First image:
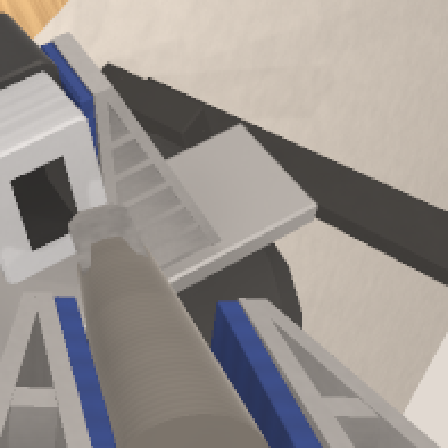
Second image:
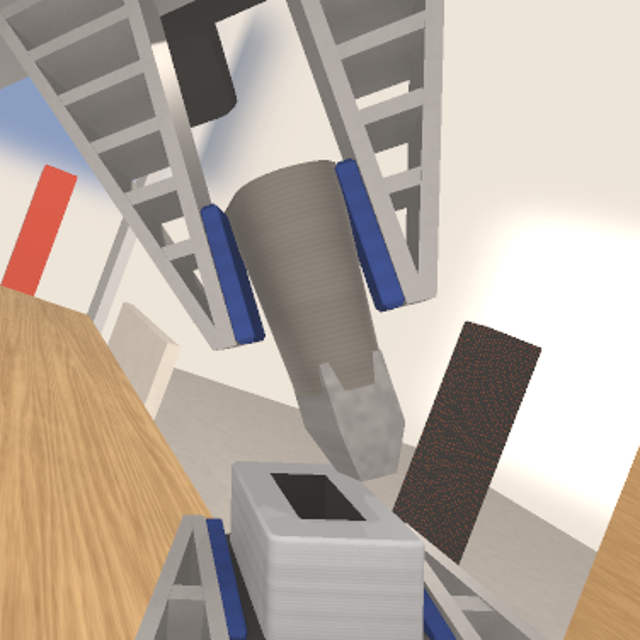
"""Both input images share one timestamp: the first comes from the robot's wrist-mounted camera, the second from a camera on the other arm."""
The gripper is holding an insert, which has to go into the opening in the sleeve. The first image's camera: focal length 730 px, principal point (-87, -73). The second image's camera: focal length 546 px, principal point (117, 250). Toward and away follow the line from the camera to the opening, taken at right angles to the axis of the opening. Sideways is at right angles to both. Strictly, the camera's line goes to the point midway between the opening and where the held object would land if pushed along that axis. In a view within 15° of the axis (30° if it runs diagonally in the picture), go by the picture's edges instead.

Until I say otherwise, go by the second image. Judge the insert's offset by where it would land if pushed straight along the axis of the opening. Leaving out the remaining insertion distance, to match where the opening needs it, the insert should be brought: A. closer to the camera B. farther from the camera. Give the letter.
B
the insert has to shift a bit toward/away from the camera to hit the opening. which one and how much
away, 1 mm
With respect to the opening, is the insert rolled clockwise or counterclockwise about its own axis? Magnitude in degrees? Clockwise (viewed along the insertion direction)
counterclockwise, 2°
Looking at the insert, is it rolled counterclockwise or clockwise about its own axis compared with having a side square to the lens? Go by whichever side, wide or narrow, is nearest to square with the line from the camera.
counterclockwise
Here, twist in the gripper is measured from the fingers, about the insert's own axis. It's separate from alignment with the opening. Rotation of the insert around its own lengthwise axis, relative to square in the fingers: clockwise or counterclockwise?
counterclockwise
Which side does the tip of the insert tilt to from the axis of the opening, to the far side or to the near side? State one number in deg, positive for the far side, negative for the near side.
-7
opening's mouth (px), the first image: (47, 204)
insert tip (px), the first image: (101, 231)
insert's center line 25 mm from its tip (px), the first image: (173, 426)
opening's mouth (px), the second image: (313, 494)
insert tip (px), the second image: (365, 472)
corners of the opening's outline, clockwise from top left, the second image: (269, 472), (325, 474), (367, 521), (299, 518)
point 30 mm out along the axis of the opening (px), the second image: (319, 224)
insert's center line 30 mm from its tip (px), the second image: (281, 206)
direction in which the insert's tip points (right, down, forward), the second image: [0.22, 0.95, -0.23]
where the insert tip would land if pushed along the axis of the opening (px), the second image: (364, 509)
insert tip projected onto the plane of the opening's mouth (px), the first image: (84, 208)
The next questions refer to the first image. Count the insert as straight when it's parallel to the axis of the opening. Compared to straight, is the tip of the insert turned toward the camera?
No
